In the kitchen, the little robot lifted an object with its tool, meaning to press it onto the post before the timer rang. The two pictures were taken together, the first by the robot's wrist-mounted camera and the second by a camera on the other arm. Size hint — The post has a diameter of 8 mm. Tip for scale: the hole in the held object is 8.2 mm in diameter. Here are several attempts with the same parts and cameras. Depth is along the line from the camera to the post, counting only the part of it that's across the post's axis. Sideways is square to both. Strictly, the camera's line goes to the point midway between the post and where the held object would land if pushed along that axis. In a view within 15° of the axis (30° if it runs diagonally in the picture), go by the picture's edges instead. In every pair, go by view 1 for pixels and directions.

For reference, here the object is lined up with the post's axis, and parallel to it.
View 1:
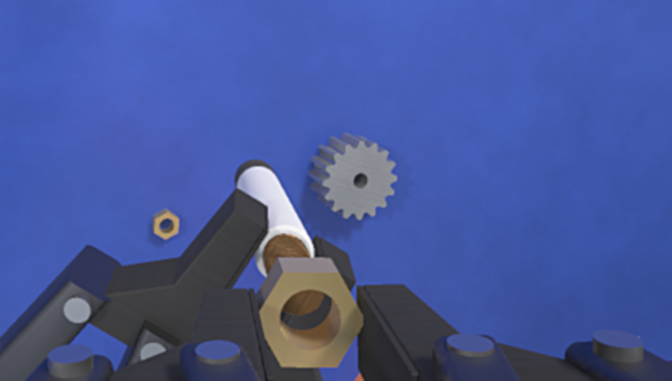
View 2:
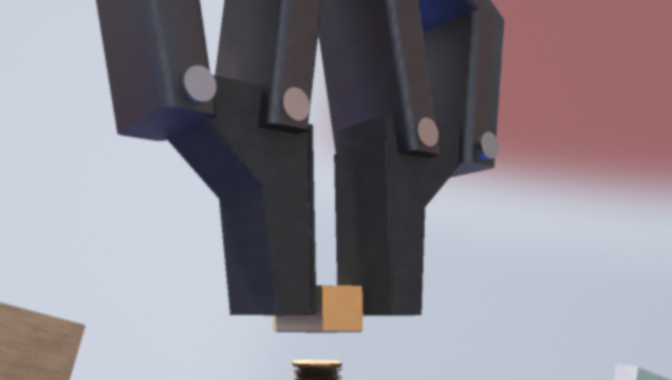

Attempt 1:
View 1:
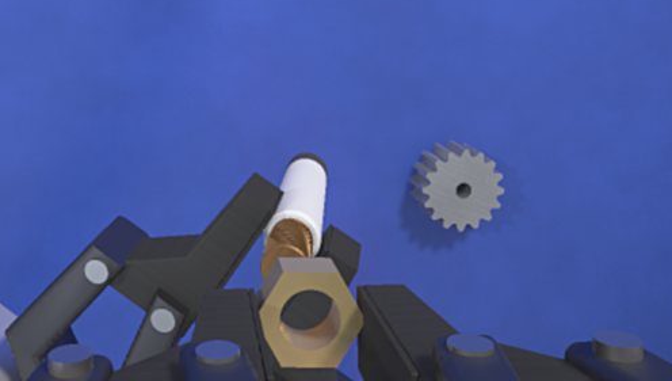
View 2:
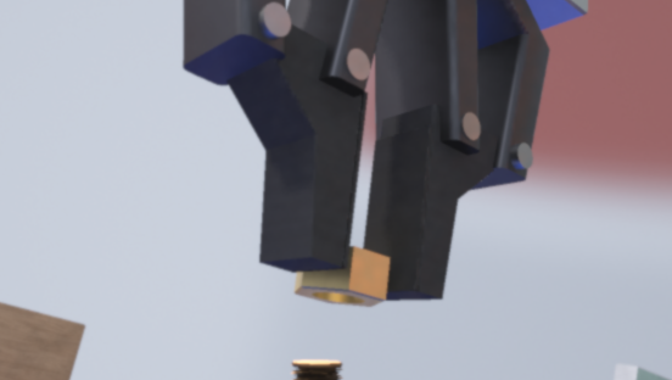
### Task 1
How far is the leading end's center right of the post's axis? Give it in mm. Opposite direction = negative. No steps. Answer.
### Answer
3.5

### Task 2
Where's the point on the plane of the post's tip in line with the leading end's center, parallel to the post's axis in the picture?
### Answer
(306, 279)

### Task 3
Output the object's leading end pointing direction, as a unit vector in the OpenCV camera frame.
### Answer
[0.00, -0.04, 1.00]

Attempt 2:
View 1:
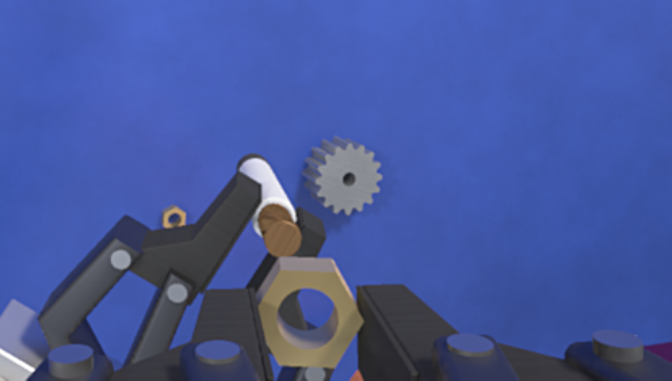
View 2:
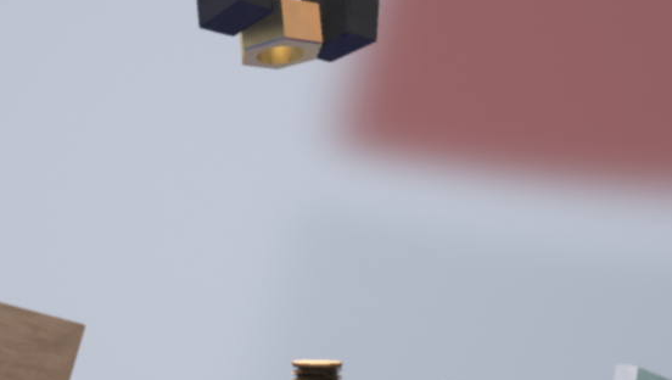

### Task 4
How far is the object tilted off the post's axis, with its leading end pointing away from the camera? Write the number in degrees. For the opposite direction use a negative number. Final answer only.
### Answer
3

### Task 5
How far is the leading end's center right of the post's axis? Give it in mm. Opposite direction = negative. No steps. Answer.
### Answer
-0.7

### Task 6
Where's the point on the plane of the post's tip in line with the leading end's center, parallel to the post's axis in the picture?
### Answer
(270, 218)

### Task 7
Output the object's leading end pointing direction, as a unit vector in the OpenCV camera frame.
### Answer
[0.09, -0.01, 1.00]

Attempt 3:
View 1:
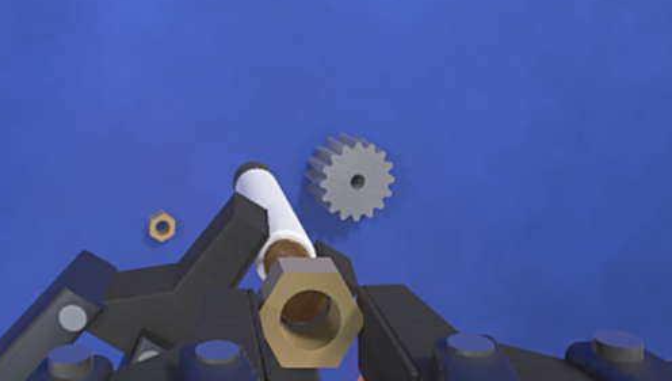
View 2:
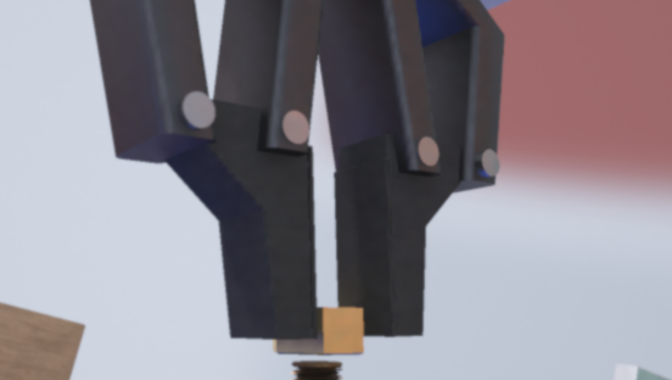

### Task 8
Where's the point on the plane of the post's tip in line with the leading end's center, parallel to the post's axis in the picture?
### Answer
(301, 298)

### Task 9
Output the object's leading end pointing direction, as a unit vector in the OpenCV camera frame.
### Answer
[-0.01, -0.04, 1.00]

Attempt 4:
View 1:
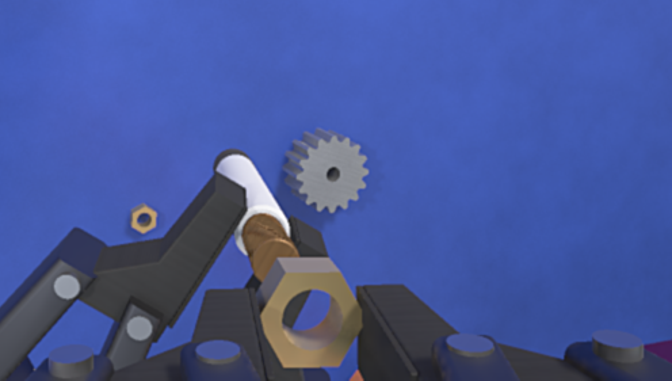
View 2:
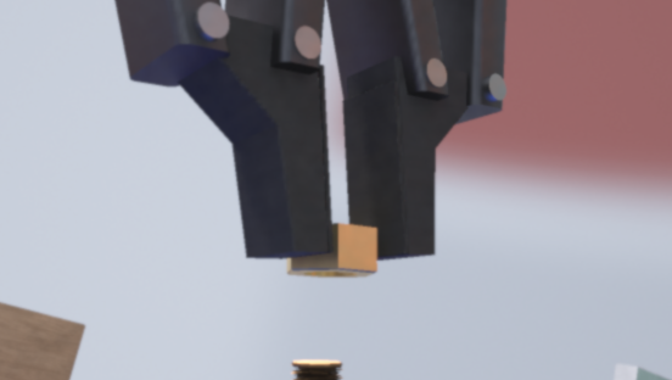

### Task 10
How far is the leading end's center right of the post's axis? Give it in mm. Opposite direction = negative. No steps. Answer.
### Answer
1.0

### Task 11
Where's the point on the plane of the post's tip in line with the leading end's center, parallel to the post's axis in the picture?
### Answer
(287, 271)

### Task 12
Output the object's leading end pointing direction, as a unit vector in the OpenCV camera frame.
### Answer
[-0.07, -0.04, 1.00]
